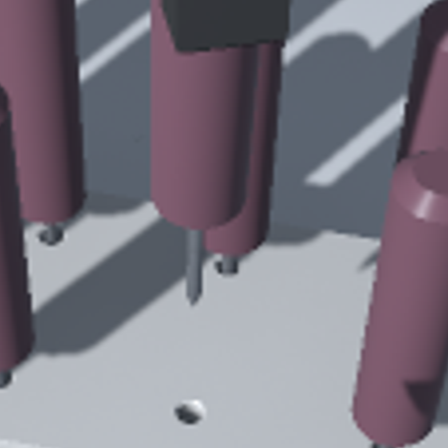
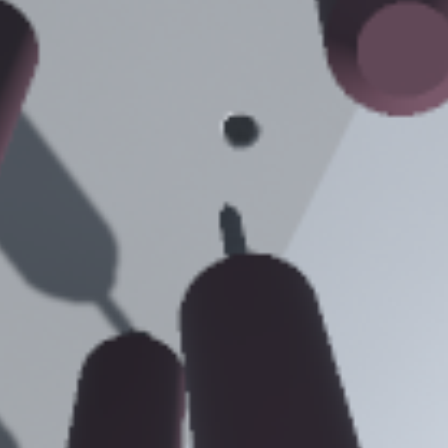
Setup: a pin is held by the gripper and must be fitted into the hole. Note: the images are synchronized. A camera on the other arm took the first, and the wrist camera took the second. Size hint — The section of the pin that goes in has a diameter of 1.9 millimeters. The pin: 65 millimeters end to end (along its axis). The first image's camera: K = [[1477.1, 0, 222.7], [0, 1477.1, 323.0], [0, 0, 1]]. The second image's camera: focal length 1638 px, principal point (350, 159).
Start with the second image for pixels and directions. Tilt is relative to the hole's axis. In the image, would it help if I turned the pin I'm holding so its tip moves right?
Yes
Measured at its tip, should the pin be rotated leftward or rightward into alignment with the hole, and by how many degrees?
Rightward, 4°
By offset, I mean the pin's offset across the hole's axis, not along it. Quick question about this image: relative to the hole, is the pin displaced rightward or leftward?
It's displaced leftward.
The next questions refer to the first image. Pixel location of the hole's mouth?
(190, 411)
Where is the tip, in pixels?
(193, 306)
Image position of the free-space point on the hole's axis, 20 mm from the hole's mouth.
(192, 317)
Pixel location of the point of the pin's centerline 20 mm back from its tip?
(198, 203)
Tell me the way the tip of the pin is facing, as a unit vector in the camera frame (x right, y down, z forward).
[-0.04, 0.56, 0.83]
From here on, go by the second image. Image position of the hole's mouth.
(239, 130)
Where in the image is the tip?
(226, 204)
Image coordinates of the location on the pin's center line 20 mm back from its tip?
(246, 303)
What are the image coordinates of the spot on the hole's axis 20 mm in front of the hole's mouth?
(241, 205)
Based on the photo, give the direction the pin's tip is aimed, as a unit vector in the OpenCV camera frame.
[-0.15, -0.36, 0.92]
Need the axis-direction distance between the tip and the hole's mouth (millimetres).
21 mm
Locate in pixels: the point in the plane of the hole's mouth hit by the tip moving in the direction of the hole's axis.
(227, 126)
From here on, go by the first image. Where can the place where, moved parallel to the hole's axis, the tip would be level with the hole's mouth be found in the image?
(190, 403)
